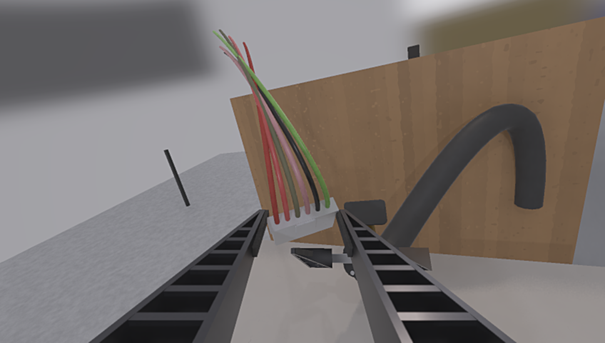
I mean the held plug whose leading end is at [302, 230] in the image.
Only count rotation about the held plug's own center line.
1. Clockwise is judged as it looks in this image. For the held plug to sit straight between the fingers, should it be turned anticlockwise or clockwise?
Clockwise
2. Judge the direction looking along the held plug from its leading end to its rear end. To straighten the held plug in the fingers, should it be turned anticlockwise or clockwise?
Anticlockwise
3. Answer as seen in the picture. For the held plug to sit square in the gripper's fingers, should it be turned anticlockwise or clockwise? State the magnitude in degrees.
Clockwise, 19°
